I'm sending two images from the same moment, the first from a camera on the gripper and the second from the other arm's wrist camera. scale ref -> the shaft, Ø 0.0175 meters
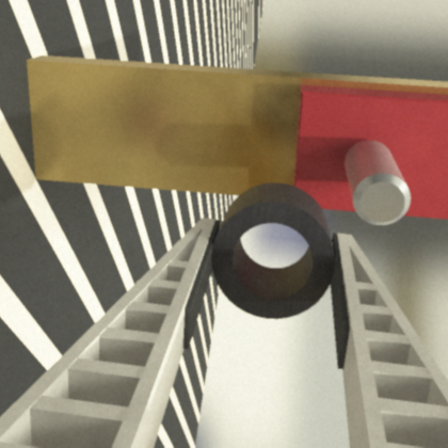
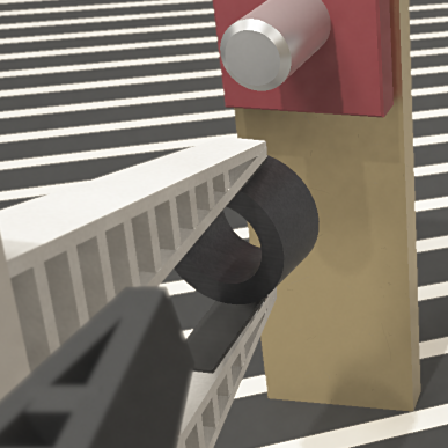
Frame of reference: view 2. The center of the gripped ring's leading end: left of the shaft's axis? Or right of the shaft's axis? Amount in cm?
0.40 cm right

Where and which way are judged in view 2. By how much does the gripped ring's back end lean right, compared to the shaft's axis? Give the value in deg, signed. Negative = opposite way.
-8

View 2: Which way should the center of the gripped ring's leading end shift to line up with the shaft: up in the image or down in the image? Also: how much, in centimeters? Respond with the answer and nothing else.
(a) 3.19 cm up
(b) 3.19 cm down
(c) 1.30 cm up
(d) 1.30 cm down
a

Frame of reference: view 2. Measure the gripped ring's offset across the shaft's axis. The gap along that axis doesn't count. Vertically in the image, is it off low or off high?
Low

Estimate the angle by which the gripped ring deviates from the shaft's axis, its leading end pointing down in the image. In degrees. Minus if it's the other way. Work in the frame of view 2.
0
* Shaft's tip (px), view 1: [382, 202]
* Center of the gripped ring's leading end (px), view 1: [275, 234]
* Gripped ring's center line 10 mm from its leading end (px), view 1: [273, 248]
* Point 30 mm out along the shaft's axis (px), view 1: [400, 252]
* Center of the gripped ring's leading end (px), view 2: [260, 211]
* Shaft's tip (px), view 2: [252, 58]
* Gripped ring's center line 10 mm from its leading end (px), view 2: [239, 228]
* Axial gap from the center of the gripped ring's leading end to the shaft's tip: 1.74 cm
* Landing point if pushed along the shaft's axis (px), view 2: [284, 182]
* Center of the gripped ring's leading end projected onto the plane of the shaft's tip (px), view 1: [278, 208]

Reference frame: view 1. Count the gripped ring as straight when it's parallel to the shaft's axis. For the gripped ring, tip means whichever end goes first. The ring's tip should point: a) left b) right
b
